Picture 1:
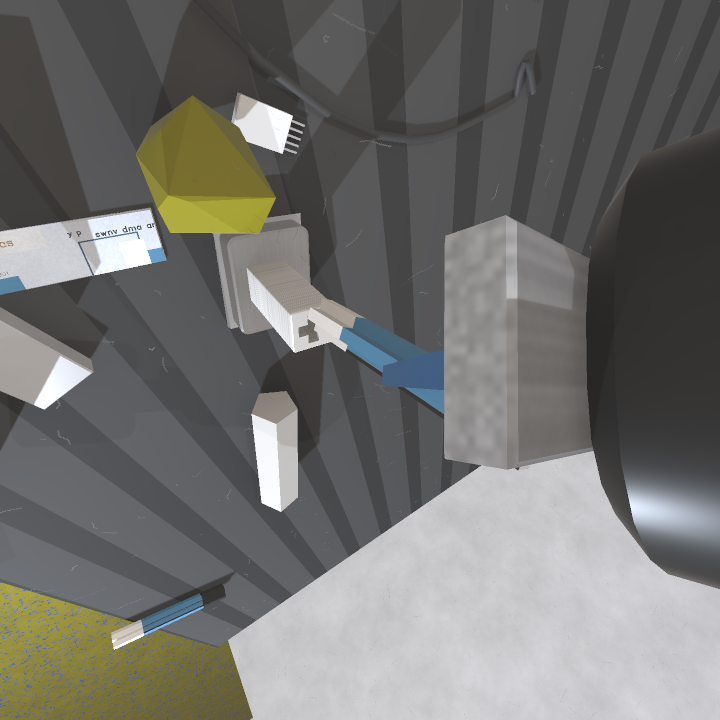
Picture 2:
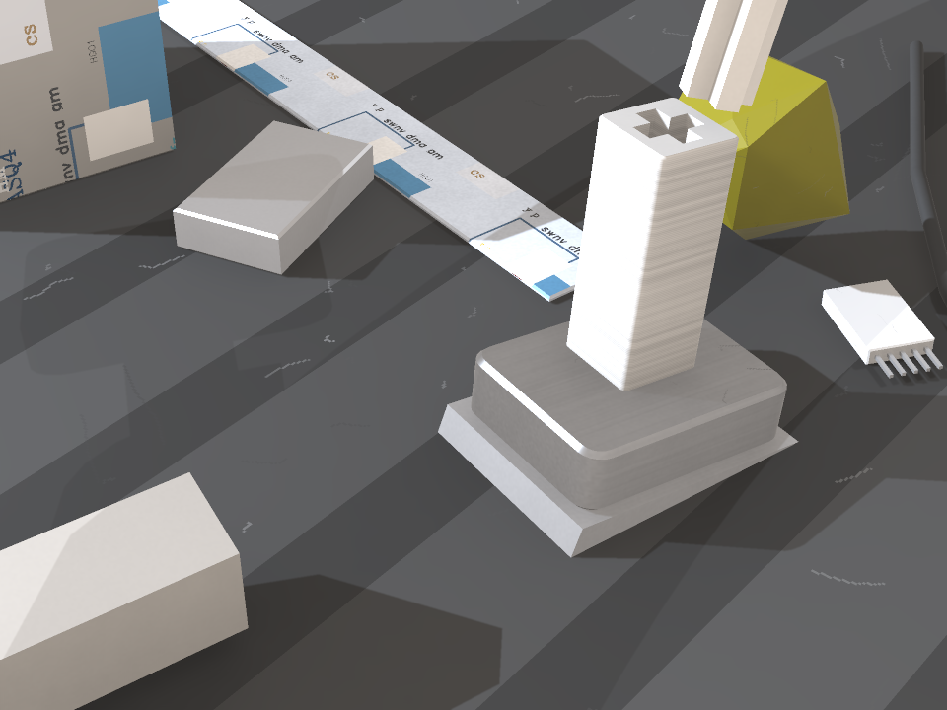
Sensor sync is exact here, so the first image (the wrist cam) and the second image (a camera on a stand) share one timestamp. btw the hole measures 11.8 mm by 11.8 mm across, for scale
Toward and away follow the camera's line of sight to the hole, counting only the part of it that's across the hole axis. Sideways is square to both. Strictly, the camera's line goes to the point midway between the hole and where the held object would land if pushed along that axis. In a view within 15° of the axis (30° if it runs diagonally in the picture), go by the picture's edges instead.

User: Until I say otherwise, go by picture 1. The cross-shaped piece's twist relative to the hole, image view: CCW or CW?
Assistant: CW
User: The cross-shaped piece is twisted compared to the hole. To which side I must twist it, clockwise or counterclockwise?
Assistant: Counterclockwise
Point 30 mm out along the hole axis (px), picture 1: (355,372)
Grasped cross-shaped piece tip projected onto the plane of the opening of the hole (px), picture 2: (710,121)
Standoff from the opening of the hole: 4.6 mm
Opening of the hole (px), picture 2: (669,125)
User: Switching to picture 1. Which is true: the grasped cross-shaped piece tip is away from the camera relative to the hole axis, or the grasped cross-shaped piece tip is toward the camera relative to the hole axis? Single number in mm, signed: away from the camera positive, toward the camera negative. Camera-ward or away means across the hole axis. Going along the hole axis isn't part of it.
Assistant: -5.0
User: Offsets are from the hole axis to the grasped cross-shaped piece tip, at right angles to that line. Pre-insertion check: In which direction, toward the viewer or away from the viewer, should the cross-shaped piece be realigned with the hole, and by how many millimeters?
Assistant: Away from the viewer, 5.0 mm
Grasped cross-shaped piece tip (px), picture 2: (715,95)
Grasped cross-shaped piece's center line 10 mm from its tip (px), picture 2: (734,38)
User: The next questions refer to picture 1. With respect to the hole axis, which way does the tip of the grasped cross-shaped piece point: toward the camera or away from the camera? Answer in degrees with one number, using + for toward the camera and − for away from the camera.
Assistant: -5
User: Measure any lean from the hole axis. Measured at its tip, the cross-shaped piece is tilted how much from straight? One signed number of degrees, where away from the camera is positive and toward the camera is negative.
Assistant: +5°
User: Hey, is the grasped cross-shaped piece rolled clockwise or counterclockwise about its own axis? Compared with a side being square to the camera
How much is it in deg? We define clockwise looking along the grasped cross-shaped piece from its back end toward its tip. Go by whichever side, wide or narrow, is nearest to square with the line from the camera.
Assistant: Counterclockwise, 19°
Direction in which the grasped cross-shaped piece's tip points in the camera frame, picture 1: [-0.56, -0.39, 0.73]
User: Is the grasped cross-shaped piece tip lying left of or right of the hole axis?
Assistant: Right
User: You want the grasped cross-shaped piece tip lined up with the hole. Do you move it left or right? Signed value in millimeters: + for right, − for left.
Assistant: -5.8
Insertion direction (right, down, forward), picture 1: [-0.53, -0.53, 0.66]
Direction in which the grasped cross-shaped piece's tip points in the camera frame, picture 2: [-0.23, 0.83, 0.50]
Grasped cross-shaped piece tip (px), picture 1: (323,315)
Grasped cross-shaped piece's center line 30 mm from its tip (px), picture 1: (372,345)
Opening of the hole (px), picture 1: (313,328)
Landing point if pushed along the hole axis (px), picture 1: (317,309)
